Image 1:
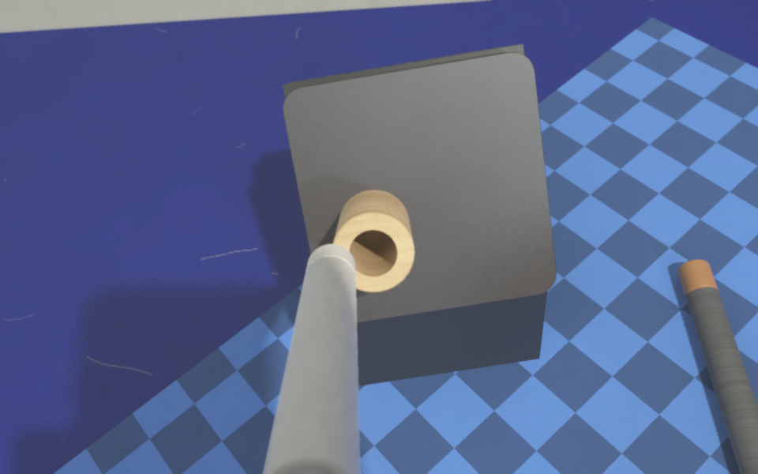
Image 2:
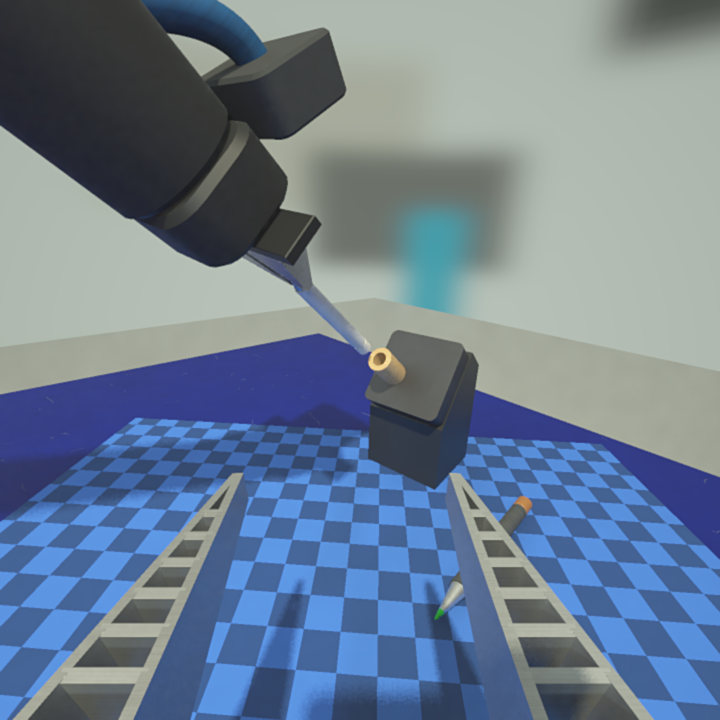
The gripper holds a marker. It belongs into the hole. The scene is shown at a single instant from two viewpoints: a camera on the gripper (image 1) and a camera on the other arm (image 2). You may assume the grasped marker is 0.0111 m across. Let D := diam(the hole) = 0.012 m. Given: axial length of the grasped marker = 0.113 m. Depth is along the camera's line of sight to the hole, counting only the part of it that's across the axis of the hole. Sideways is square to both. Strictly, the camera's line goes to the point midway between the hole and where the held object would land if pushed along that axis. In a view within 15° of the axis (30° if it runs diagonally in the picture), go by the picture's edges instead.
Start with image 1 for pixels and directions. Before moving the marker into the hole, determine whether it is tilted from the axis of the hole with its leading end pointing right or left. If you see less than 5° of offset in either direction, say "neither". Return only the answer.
neither
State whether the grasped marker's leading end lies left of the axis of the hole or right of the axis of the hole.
Left
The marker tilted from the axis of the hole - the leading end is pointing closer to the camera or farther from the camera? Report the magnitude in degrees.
0°
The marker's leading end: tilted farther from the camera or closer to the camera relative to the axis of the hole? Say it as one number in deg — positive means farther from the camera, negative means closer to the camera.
0
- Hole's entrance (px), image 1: (373, 253)
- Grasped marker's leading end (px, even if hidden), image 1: (331, 266)
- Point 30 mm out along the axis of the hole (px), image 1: (372, 291)
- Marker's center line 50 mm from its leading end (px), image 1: (323, 351)
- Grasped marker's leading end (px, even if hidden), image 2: (364, 348)
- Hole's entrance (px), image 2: (379, 358)
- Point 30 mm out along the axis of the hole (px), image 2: (362, 342)
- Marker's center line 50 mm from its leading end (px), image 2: (335, 318)
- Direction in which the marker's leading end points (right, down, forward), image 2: [0.42, 0.40, 0.81]
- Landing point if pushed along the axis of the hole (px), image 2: (370, 354)
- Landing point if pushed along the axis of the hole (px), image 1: (334, 253)
